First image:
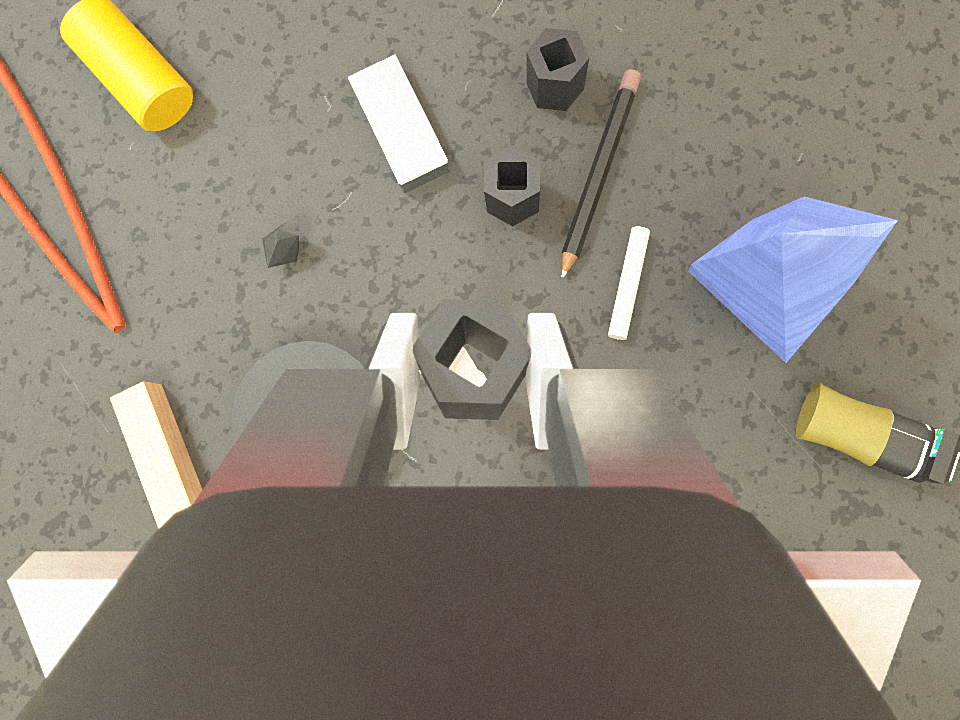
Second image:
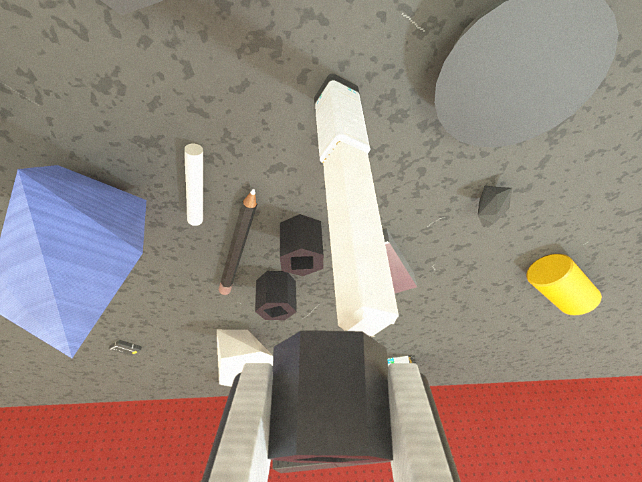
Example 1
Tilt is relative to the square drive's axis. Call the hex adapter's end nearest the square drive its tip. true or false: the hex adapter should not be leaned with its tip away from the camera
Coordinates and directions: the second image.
false

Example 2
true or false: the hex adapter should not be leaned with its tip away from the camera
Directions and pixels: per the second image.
false

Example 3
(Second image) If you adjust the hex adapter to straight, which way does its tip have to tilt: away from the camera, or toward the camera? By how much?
Away from the camera, 6 degrees

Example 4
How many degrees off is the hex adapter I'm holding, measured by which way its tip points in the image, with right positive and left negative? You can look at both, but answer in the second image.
4°

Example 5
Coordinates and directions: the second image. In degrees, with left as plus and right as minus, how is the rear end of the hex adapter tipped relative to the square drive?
+4°

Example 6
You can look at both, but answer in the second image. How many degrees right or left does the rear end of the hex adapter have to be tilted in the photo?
4° right.

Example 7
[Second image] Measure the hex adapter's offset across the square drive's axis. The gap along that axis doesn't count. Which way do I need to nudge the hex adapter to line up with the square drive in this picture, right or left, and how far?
Right, 10.7 mm

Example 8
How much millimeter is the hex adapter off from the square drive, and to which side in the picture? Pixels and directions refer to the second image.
10.7 mm to the left

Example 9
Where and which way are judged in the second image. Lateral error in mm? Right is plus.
-10.7 mm

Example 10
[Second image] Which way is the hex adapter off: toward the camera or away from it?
Toward the camera, 7.2 mm.

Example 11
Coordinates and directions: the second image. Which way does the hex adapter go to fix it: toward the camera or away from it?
Away from the camera, 7.2 mm.

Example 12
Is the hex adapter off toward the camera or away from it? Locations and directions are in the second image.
toward
